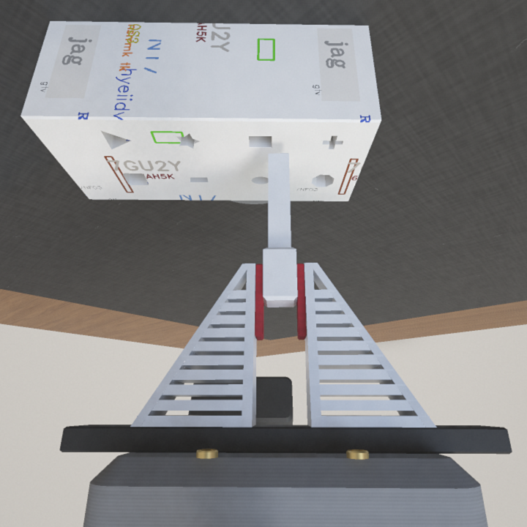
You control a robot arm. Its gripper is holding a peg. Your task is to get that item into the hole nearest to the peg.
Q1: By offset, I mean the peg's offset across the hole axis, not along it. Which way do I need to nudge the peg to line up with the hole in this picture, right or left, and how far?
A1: Left, 7 mm
